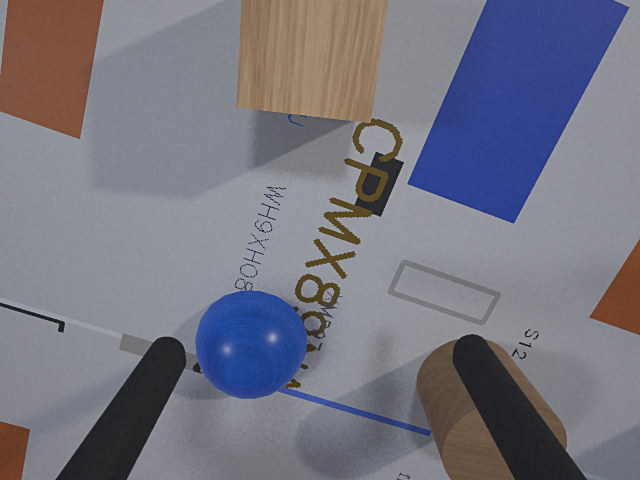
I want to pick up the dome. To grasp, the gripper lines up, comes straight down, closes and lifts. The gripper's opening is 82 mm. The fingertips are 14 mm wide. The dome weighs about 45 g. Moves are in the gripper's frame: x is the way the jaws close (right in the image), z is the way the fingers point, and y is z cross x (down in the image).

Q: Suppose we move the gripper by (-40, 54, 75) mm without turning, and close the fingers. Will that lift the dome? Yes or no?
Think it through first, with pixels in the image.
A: Open fingertips: (168, 359) and (322, 358)
Their height above the table: 27 mm
Way in: clear.
The fingers overlap it by 6 mm from their tips.
They meet a corner or a slope.
That's too steep for friction to hold.
Answer: No
